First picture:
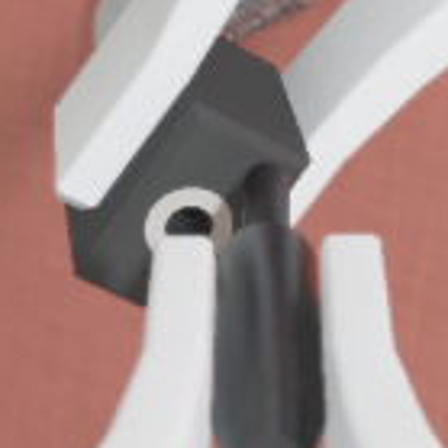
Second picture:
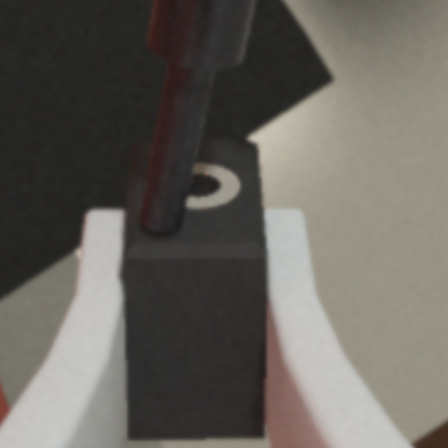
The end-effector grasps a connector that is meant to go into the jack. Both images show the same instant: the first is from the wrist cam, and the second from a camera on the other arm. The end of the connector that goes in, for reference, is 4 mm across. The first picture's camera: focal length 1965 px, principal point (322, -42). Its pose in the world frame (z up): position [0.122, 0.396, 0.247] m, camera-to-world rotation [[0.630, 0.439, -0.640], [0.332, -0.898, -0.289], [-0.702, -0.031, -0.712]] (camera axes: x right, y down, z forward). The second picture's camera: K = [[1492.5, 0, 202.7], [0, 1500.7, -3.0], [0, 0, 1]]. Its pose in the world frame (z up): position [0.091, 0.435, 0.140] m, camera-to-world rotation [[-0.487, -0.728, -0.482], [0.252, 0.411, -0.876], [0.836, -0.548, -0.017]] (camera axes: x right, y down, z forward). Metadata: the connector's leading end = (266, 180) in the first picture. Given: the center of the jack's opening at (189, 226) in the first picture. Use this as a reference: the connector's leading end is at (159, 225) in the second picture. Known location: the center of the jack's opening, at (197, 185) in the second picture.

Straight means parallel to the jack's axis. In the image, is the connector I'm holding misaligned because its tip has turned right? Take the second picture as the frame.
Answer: No

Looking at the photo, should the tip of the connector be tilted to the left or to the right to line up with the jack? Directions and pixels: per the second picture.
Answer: To the right.

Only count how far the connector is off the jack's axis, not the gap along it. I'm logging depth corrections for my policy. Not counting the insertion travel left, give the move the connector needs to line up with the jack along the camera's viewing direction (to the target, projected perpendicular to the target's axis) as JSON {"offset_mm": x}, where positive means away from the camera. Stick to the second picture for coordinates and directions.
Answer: {"offset_mm": 8}

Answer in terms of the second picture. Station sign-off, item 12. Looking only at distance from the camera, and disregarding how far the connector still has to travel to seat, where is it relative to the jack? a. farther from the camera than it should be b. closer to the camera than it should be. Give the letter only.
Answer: b
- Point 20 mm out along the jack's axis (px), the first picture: (218, 350)
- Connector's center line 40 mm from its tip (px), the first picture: (268, 405)
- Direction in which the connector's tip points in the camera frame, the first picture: [-0.03, -0.29, 0.96]
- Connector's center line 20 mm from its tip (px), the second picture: (199, 26)
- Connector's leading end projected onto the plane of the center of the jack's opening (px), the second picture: (159, 229)
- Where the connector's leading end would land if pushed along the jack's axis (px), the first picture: (266, 177)
